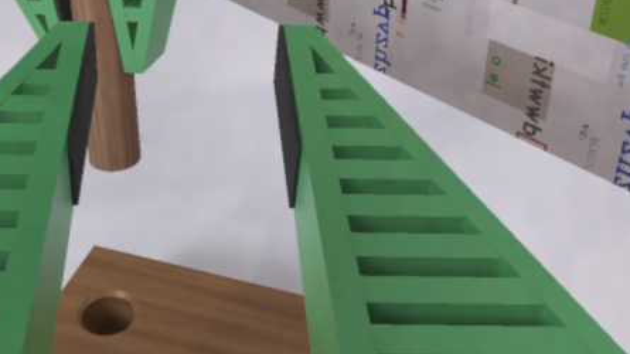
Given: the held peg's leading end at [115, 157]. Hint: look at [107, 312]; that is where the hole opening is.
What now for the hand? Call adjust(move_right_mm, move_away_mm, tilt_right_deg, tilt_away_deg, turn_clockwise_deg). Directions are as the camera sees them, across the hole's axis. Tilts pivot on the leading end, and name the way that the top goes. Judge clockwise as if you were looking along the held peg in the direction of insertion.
adjust(-6.1, -9.1, 0, -3, 0)
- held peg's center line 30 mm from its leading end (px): [103, 40]
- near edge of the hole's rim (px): [109, 331]
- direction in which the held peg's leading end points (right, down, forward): [0.05, 0.90, 0.43]
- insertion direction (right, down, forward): [0.05, 0.88, 0.48]
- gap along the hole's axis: 39 mm
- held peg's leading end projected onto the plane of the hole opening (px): [128, 282]
